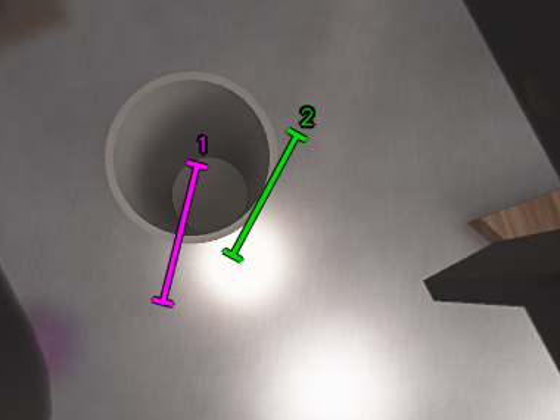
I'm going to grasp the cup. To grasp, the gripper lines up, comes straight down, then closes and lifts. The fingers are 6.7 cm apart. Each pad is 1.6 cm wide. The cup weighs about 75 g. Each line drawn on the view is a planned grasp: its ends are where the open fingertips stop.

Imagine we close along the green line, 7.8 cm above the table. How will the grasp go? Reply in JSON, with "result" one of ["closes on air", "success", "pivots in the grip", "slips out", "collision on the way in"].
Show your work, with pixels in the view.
Open fingertips: (232, 255) and (296, 135)
Way in: clear.
The fingers overlap it by 3.4 cm from their tips.
They meet a corner or a slope.
That's too steep for friction to hold.
Answer: {"result": "slips out"}
